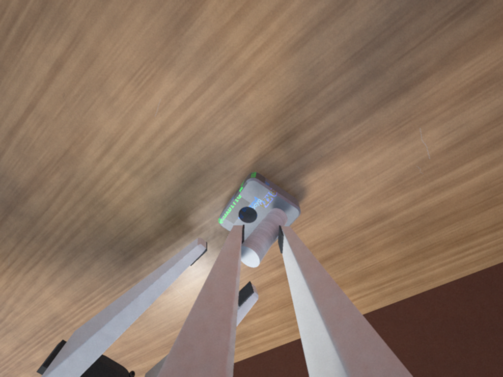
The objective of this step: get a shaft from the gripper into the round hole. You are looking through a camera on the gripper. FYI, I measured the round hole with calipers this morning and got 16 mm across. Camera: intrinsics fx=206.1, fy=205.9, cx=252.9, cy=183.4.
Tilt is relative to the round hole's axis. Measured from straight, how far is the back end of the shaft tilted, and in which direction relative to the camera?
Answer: 6°, away from the camera
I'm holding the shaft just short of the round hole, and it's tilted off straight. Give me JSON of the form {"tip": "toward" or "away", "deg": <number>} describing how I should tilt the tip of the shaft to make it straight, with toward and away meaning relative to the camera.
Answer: {"tip": "away", "deg": 6}
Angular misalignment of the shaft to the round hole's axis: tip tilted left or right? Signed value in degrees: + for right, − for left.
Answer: 23
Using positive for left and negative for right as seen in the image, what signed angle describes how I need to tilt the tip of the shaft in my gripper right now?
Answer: 23°
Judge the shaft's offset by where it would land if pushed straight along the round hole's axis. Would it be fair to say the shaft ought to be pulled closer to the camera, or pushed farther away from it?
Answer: pushed
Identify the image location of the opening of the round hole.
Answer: (247, 215)
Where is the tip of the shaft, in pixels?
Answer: (278, 216)
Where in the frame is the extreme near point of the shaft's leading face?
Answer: (278, 208)
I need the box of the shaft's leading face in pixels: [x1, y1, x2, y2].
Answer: [268, 208, 287, 225]
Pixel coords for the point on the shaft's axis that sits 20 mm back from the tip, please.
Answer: (267, 231)
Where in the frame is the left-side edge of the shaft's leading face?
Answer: (269, 213)
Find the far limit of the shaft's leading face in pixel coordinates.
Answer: (277, 224)
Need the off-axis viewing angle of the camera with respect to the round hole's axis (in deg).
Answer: 32
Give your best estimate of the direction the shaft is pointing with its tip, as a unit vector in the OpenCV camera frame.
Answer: [0.48, -0.40, 0.78]
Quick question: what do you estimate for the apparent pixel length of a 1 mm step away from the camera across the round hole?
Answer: 1.0
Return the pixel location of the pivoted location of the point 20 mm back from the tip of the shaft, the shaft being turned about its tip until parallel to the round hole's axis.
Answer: (278, 232)
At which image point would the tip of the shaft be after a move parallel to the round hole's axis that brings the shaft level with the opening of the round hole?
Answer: (277, 211)
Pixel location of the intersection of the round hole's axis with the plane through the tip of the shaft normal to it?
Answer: (246, 220)
